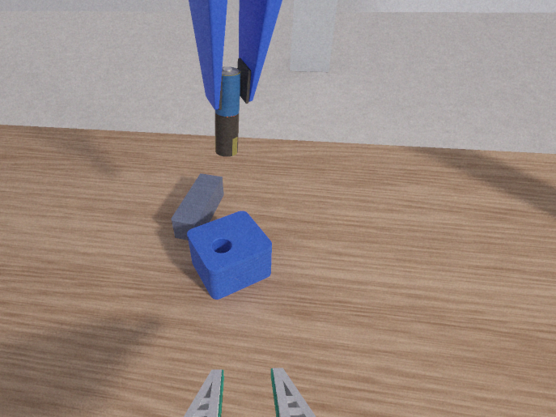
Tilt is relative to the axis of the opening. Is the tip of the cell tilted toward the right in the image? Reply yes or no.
no
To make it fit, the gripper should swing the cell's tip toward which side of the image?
Right
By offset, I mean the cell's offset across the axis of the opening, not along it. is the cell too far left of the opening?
no
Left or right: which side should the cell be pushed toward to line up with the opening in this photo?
left
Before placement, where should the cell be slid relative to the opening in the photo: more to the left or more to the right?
It should be slid more to the left.
